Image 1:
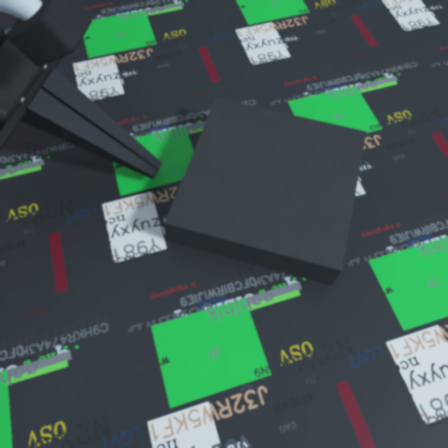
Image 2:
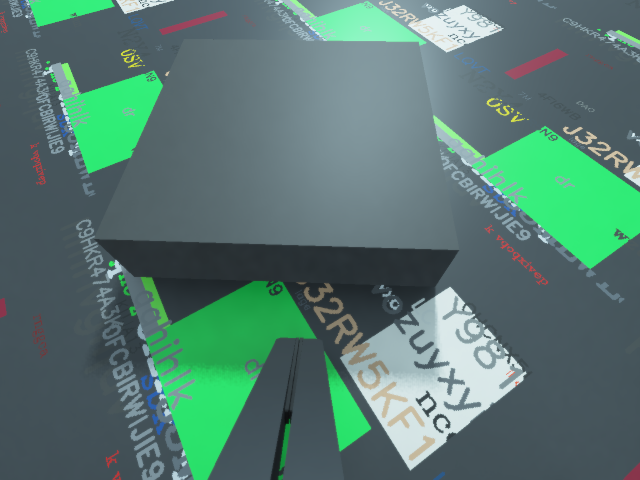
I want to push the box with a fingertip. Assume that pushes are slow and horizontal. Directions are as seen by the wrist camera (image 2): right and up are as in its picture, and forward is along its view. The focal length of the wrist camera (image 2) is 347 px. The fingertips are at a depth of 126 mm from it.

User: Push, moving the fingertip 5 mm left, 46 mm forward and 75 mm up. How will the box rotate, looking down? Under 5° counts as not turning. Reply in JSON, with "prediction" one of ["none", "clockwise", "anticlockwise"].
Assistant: {"prediction": "none"}
